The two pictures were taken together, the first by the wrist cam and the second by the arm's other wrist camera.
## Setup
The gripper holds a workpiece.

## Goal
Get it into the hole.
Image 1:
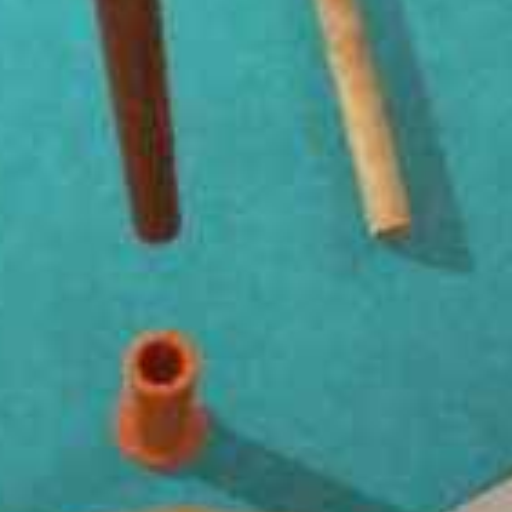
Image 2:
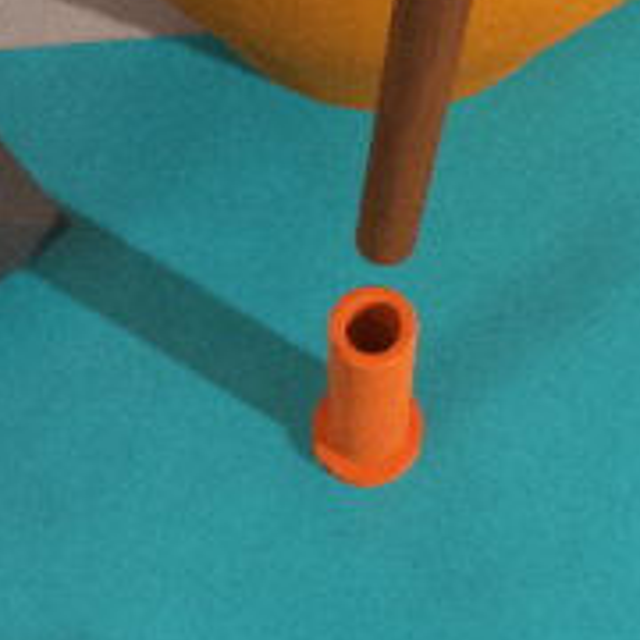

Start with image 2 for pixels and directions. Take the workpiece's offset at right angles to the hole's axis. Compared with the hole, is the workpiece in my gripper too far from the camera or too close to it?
It's too close to the camera.

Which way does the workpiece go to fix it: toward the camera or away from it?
Away from the camera, 5.9 mm.

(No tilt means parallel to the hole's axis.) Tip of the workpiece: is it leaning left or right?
Left.

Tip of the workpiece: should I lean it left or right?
Right.

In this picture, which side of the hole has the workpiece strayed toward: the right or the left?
It has strayed toward the right.
